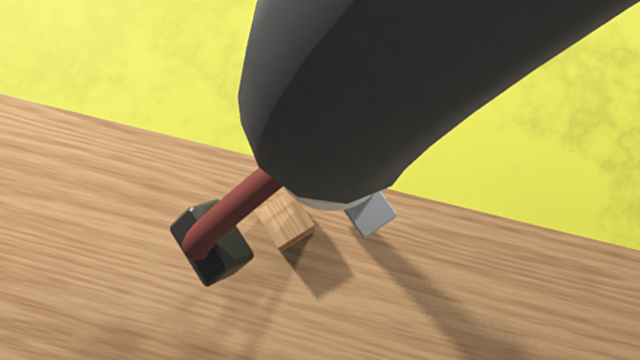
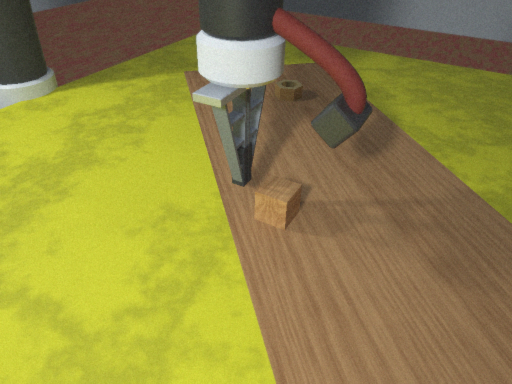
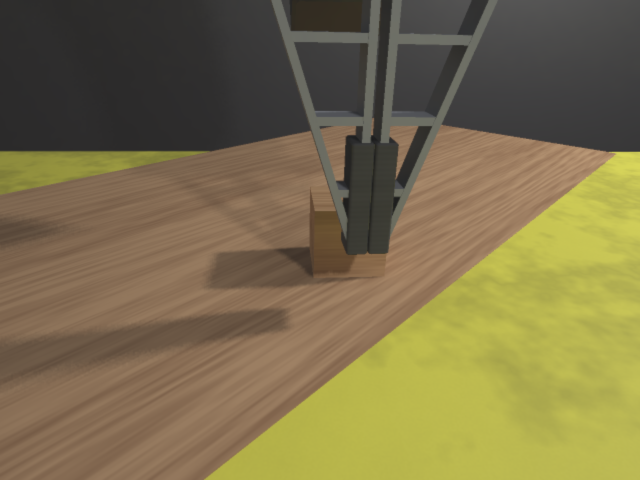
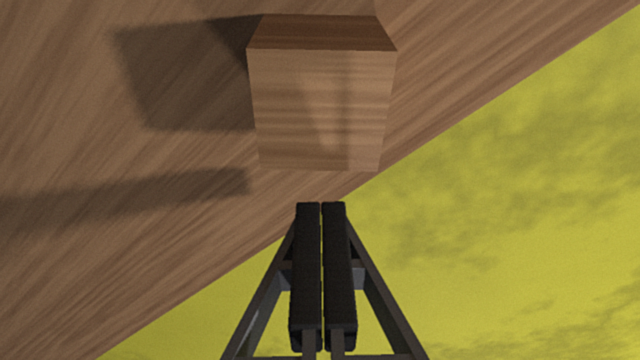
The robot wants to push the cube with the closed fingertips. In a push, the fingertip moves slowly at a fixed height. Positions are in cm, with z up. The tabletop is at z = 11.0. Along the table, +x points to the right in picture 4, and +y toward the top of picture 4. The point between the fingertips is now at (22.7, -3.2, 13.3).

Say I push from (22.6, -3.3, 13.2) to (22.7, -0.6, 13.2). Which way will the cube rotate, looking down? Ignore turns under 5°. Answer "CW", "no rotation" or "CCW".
no rotation
